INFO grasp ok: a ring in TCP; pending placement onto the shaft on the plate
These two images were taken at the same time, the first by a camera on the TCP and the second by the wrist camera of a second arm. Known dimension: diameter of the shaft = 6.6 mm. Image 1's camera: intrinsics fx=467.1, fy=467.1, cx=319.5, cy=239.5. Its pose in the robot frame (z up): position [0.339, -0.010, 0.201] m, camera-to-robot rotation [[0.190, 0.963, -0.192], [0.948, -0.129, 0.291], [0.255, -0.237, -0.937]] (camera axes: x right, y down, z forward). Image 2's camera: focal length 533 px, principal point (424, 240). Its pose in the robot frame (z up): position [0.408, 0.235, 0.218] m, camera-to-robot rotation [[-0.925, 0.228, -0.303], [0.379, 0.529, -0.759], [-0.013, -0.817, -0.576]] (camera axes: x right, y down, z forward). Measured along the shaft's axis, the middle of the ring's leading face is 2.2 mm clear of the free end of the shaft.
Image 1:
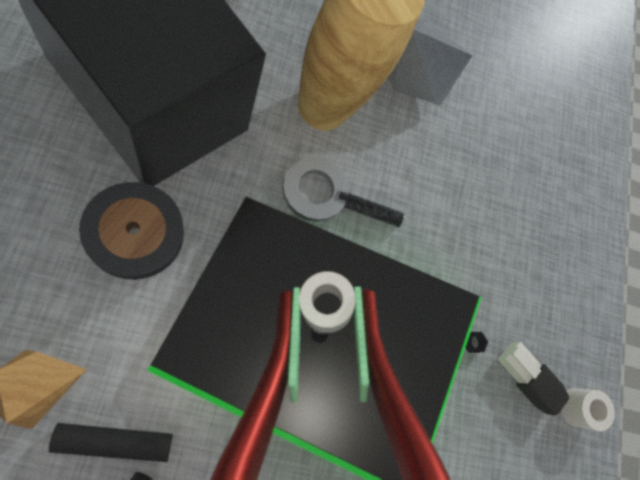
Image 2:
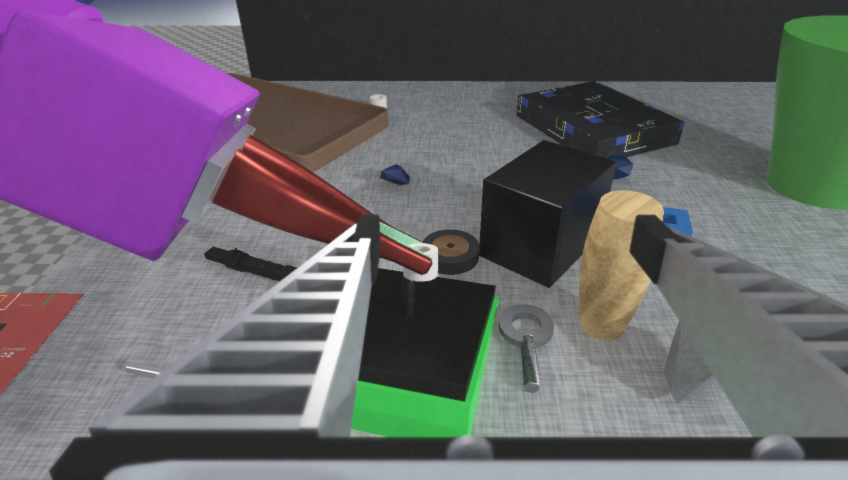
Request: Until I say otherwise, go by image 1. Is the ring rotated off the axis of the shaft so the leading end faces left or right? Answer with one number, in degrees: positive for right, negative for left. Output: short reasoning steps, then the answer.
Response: Leading end at (327, 306)
10 mm back along its center line: (327, 301)
If it were straight, that would be at (328, 300)
The difference has a component of 1.1 px left
At about 3.09 px/mm, that's 1.1 / 3.09 = 0.4 mm
Its rear end leans asin(0.4 / 10) = 2° that way, so its leading end points right
=> +2

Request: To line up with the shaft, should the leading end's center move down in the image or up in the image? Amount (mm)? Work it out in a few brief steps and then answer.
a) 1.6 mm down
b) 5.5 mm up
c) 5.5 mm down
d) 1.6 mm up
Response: Leading end at (327, 306), shaft at (320, 324)
Gap along the axis ≈ 2.2 mm
Pushed straight on, it lands at (327, 308)
Its miss has a component of 15.7 px up in the image
Scale that way ≈ 2.87 px/mm
Offset = 15.7 / 2.87 = 5.5 mm
=> c

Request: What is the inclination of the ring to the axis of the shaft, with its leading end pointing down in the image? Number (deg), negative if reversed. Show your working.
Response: Leading end at (327, 306)
10 mm back along its center line: (327, 301)
If it were straight, that would be at (328, 300)
The difference has a component of 1.3 px down in the image
At about 3.04 px/mm, that's 1.3 / 3.04 = 0.4 mm
Its rear end leans asin(0.4 / 10) = 2° that way, so its leading end points up in the image
=> -2

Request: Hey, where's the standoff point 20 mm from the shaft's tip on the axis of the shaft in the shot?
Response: (322, 311)

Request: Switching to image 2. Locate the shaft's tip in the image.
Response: (409, 277)

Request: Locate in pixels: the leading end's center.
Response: (420, 274)

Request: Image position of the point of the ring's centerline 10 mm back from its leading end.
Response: (420, 256)

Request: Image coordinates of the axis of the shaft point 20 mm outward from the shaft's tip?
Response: (410, 241)

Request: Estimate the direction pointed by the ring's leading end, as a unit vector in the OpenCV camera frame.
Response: [-0.01, 0.95, 0.32]

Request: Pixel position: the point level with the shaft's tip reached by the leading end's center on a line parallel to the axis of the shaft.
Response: (420, 278)

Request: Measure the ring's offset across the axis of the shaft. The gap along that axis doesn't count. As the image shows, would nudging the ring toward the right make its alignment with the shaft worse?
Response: Yes

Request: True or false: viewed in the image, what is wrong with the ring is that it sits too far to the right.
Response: True

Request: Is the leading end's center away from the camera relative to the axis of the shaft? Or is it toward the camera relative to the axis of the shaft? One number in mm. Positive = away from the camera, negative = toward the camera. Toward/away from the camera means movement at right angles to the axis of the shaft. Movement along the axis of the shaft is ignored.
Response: -1.2

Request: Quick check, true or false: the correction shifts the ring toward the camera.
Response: False
